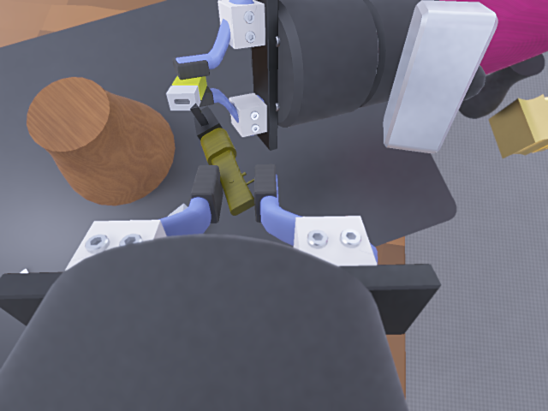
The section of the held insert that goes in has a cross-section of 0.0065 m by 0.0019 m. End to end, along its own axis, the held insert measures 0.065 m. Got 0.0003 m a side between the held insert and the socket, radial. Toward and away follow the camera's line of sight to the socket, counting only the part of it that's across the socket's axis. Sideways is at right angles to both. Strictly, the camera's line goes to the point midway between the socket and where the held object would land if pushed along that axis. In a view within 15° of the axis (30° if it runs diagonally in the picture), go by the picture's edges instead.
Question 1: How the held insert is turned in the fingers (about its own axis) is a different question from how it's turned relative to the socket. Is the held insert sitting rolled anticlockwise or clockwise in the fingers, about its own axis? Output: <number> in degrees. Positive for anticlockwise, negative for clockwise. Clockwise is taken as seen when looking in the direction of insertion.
+20
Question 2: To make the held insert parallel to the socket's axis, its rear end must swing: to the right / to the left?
left
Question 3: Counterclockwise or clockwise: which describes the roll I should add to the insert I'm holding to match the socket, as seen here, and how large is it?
Clockwise, 21°.
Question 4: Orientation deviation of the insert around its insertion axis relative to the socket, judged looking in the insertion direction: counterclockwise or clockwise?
counterclockwise
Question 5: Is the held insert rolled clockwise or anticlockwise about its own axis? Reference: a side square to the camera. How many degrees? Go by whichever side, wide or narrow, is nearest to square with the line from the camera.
9 degrees anticlockwise
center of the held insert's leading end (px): [202, 110]
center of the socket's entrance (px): [182, 102]
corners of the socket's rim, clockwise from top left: [173, 99], [189, 99], [190, 104], [175, 104]
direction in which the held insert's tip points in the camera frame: [-0.36, -0.68, 0.63]
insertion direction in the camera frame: [-0.03, -0.69, 0.73]
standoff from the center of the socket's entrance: 2.9 mm
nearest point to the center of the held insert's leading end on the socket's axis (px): [180, 104]
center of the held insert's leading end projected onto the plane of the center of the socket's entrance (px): [203, 108]
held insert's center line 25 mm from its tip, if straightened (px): [192, 139]
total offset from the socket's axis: 9.7 mm
